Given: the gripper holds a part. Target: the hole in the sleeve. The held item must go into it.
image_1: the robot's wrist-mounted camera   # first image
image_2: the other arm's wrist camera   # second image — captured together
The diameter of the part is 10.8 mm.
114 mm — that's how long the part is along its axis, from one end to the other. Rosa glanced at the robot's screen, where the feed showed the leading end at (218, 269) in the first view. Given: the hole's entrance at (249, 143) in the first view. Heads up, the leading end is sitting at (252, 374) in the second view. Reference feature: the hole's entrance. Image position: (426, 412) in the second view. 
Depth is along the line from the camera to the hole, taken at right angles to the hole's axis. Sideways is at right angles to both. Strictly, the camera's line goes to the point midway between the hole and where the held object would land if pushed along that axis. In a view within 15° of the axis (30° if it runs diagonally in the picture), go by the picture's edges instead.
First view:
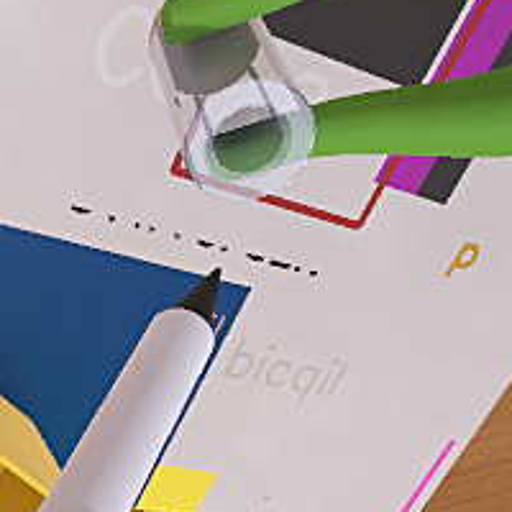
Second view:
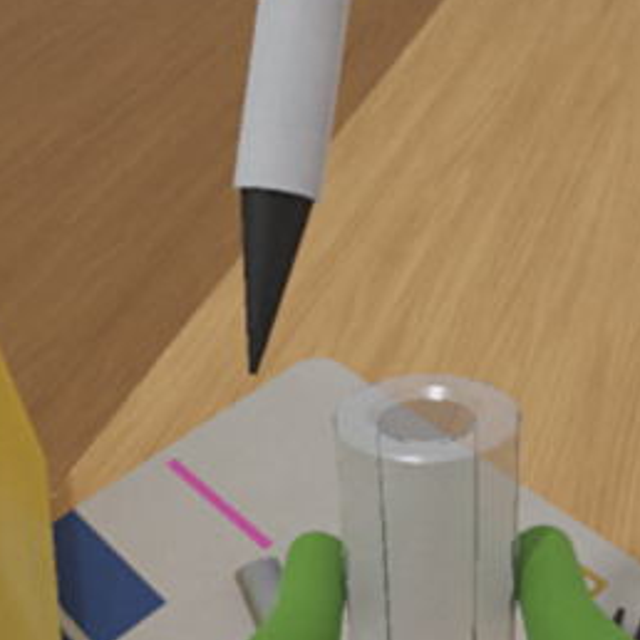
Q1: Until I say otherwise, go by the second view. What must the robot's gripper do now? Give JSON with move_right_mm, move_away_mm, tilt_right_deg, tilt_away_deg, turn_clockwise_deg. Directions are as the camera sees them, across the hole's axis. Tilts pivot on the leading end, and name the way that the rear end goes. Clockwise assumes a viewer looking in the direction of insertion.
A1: {"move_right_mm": 20.2, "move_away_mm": -12.7, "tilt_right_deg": -12, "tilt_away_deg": -23, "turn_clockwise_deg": 0}
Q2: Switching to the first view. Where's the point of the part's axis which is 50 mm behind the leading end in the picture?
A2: (124, 439)
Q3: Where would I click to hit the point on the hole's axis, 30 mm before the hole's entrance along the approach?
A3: (290, 240)
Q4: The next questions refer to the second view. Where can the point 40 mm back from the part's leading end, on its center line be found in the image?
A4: (298, 50)
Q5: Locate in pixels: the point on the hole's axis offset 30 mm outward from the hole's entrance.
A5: (419, 146)
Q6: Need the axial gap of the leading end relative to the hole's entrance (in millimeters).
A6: 0.4 mm
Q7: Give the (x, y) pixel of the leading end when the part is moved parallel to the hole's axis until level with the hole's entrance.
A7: (253, 377)
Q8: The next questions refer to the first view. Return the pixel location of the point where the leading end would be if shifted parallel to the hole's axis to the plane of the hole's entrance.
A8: (218, 268)
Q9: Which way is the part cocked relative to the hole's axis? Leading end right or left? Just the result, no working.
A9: right
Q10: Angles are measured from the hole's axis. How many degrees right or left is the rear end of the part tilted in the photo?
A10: 22.7° left.
